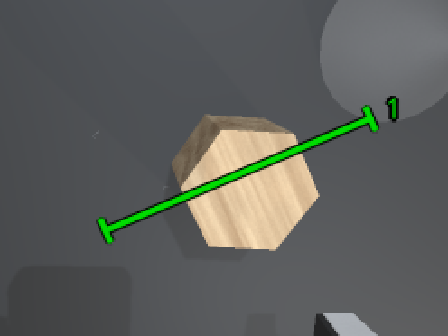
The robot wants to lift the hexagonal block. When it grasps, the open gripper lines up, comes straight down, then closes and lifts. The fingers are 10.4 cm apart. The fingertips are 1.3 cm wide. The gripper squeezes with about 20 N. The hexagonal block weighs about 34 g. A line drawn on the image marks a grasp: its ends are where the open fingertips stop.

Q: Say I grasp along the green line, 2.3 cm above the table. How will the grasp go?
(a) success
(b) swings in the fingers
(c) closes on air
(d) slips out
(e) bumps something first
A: a
